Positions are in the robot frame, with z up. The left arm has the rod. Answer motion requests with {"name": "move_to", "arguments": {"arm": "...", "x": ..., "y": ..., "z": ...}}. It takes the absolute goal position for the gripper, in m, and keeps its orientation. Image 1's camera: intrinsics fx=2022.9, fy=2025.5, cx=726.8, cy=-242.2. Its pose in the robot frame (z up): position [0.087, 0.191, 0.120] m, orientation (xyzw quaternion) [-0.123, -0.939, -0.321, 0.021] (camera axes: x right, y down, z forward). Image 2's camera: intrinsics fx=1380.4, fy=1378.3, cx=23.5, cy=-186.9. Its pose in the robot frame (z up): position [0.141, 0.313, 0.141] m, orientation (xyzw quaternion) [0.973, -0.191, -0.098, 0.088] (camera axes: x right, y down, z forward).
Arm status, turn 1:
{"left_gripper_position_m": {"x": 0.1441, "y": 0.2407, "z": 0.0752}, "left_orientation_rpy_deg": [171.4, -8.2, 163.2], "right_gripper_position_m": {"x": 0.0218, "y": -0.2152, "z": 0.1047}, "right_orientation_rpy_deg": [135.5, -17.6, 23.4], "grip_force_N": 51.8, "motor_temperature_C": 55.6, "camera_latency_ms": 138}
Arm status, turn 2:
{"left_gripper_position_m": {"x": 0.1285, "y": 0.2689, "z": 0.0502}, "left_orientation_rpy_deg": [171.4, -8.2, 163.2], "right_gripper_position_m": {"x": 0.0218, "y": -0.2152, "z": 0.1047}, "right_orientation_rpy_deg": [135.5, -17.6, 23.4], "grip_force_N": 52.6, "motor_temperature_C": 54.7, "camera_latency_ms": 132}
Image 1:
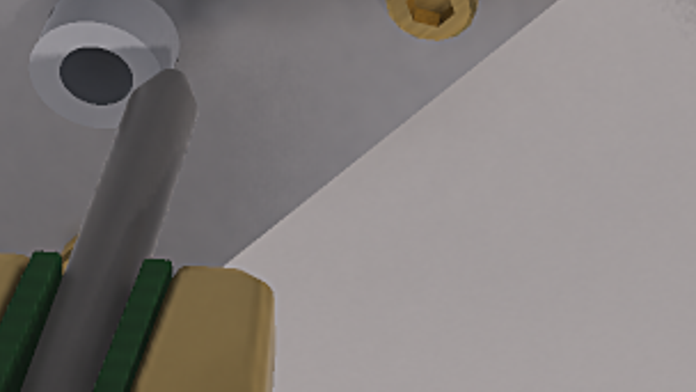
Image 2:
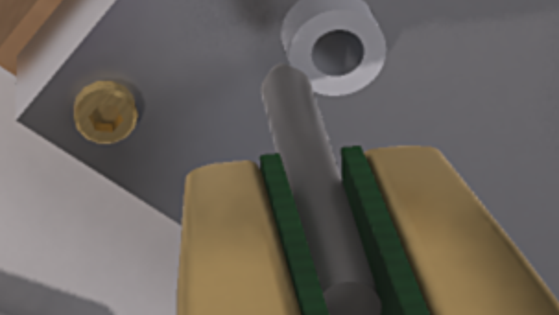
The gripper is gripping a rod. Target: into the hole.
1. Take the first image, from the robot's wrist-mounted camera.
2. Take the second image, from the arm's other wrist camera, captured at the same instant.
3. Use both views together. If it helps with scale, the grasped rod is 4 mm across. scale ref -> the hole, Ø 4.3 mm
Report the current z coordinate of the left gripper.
0.0502

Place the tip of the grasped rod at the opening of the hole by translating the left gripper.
{"name": "move_to", "arguments": {"arm": "left", "x": 0.1332, "y": 0.2685, "z": 0.0485}}
